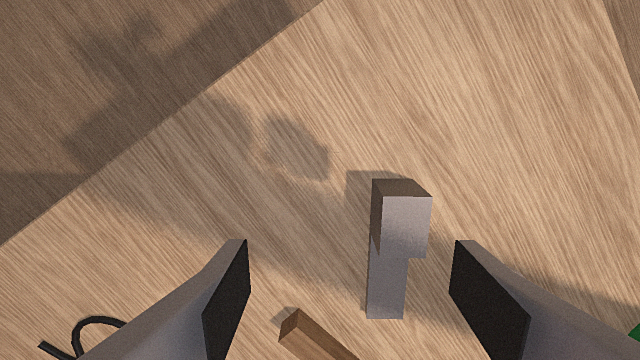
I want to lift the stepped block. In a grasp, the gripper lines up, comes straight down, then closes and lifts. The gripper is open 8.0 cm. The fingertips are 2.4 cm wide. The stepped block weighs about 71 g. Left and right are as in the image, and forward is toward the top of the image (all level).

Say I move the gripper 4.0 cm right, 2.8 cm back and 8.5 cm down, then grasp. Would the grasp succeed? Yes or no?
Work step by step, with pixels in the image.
Open fingertips: [338, 233] and [452, 234]
Their height above the table: 2.6 cm
Way in: clear.
The fingers overlap it by 1.6 cm from their tips.
Width at the pads: 3.0 cm
Once gripped, the pads press on it head-on.
Weight: about 71 g
Center of mass: [393, 234], 0.3 cm horizontally from the middle of where it's gripped
The pads can hold that.
Answer: Yes

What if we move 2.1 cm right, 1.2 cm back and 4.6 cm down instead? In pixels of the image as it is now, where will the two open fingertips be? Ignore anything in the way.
[308, 239] and [452, 239]

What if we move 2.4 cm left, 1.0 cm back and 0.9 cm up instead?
[182, 300] and [393, 301]

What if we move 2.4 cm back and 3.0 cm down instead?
[267, 274] and [420, 275]

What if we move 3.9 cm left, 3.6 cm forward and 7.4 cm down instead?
[212, 146] and [342, 146]

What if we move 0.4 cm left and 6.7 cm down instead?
[269, 206] and [398, 206]

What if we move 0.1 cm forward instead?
[248, 264] and [452, 265]
